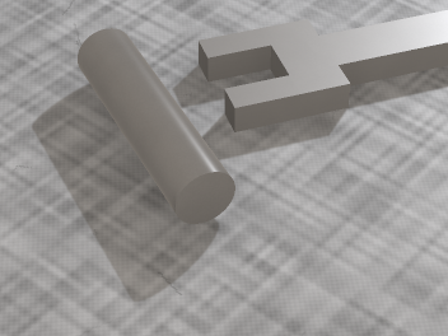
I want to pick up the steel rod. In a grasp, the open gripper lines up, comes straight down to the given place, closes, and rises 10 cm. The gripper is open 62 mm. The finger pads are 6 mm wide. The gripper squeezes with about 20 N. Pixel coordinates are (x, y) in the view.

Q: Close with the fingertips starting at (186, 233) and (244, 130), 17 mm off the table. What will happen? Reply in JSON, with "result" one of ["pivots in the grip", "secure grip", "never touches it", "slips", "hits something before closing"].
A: {"result": "slips"}
